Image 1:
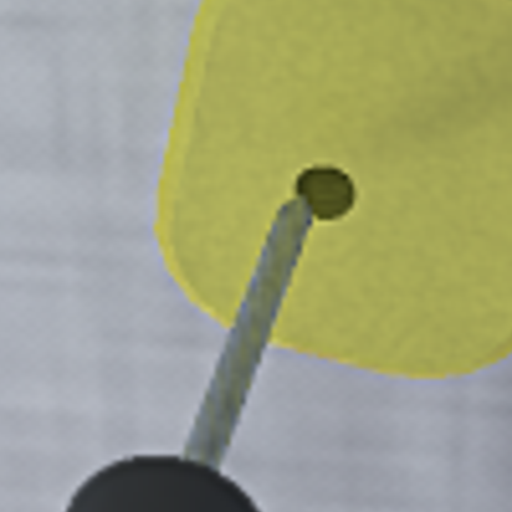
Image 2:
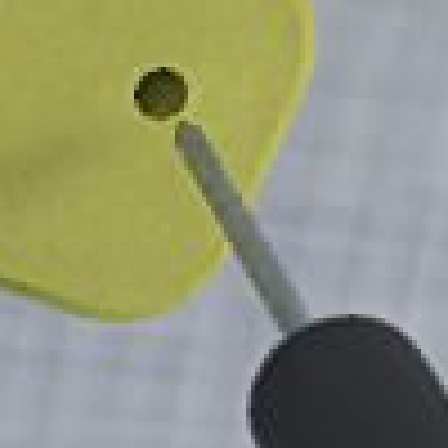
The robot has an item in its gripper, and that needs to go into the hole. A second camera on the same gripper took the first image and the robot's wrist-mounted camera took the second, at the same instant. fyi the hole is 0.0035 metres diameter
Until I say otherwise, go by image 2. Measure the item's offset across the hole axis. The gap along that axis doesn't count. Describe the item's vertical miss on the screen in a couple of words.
Too far down

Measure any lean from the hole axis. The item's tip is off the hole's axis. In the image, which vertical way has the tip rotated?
Up

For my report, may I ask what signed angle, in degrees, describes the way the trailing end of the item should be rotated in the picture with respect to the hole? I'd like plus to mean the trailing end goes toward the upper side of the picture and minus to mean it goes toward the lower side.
+6°

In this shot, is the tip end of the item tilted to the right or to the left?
It's tilted to the right.

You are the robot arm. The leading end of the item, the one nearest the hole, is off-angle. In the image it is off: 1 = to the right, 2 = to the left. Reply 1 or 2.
1
